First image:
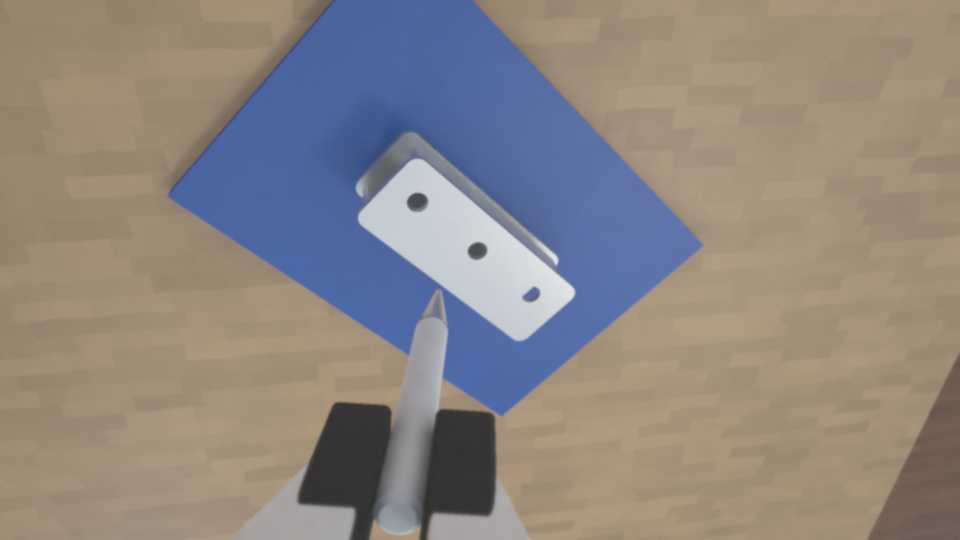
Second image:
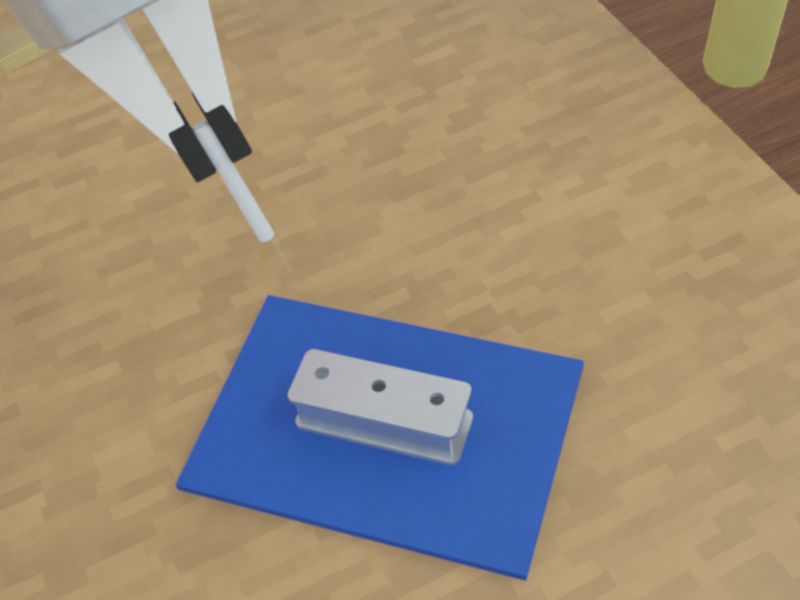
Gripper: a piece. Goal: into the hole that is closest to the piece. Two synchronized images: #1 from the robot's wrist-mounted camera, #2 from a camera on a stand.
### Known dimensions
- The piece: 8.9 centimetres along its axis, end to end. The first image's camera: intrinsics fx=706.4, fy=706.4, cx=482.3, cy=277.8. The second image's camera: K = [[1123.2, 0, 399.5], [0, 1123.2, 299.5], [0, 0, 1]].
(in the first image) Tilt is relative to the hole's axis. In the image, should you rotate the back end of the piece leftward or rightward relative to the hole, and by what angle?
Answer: Rightward, 8°

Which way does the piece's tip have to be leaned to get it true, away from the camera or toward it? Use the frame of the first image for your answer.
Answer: Toward

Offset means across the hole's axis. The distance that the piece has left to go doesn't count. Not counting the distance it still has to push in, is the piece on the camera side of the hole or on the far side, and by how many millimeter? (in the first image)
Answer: On the camera side, 9 mm.

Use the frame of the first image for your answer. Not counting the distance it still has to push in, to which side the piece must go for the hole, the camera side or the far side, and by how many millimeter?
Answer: To the far side, 9 mm.
